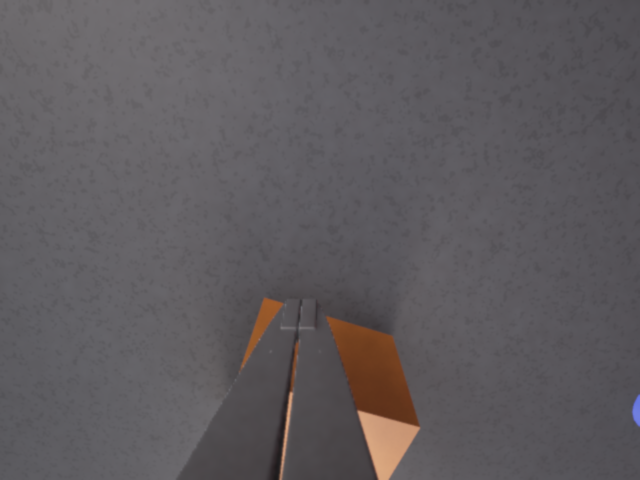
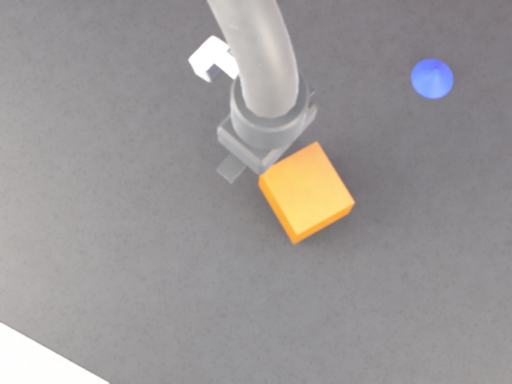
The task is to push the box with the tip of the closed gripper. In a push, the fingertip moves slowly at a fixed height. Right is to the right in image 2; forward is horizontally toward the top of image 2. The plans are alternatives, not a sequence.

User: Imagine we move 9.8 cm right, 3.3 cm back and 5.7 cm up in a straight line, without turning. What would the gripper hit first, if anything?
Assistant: The box

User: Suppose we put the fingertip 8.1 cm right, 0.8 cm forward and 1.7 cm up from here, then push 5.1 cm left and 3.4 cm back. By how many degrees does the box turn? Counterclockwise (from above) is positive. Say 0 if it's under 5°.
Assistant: 38

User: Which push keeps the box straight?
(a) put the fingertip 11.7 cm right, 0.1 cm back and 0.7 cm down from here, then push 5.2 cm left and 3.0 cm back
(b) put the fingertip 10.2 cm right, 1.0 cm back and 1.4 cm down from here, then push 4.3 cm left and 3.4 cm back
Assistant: (a)

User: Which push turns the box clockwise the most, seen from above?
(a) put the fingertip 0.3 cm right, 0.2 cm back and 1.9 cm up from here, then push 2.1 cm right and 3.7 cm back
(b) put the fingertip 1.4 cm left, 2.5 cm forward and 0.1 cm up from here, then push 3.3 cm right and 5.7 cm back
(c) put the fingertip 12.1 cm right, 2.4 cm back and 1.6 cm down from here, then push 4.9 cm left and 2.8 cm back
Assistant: (c)

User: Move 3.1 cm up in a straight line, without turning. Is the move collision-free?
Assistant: Yes

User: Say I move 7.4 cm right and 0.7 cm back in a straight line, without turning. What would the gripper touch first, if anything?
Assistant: The box
